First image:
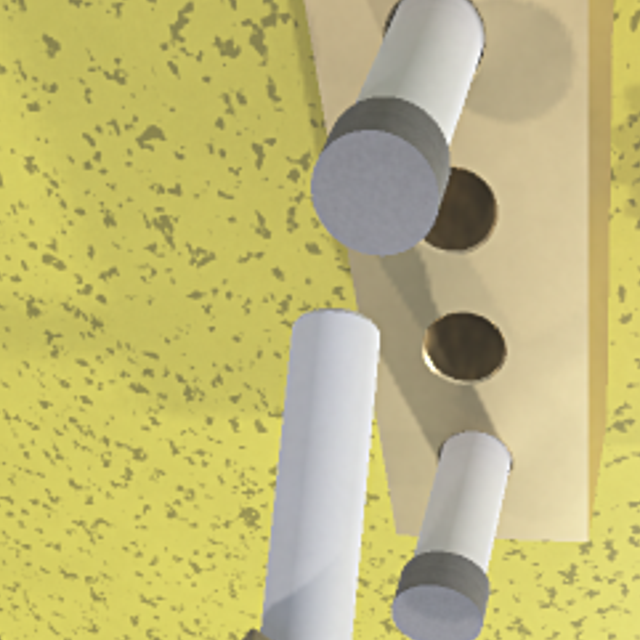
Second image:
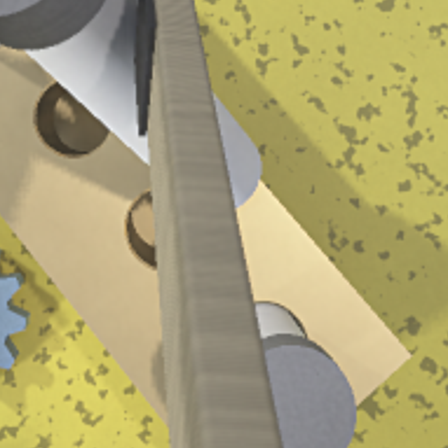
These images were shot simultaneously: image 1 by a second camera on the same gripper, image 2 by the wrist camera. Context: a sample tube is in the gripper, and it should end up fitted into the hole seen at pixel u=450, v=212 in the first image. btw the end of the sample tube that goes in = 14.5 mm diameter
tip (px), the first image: (336, 327)
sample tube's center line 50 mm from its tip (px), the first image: (307, 624)
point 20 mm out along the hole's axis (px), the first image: (429, 279)
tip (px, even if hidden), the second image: (220, 171)
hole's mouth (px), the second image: (166, 228)
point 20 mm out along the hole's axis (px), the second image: (167, 239)
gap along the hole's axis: 28.0 mm
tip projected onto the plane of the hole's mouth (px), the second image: (211, 165)
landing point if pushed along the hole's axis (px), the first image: (373, 232)
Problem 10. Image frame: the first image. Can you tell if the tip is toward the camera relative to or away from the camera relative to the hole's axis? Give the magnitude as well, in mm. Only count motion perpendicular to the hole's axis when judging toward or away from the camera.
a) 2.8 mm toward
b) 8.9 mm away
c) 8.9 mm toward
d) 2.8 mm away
b
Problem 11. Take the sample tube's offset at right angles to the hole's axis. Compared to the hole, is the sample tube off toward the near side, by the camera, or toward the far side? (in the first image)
Toward the far side, 8.9 mm.
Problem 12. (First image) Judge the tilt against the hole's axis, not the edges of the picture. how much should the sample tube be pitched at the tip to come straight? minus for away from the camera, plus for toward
-24.8°
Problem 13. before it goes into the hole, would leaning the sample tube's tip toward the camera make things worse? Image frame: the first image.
yes
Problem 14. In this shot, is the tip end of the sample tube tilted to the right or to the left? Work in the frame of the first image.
It's tilted to the left.
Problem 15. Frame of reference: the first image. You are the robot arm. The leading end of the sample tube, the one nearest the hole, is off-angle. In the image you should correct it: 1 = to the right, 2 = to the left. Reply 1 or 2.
1
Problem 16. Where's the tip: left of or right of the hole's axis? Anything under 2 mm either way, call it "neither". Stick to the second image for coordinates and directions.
right
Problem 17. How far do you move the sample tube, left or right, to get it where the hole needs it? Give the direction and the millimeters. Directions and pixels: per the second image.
8.8 mm left
